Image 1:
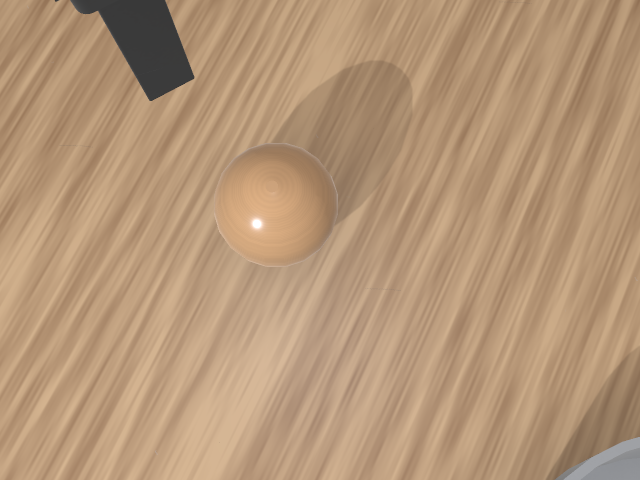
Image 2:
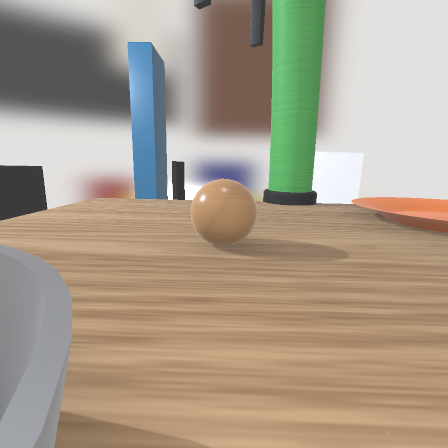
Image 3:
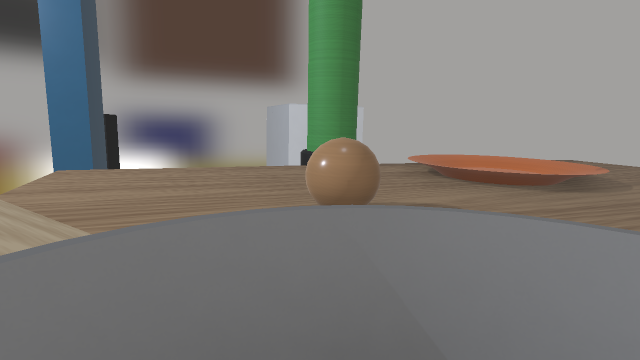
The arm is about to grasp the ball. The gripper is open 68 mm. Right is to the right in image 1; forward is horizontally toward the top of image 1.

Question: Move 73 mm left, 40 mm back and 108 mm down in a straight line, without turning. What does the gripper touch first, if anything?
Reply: Nothing
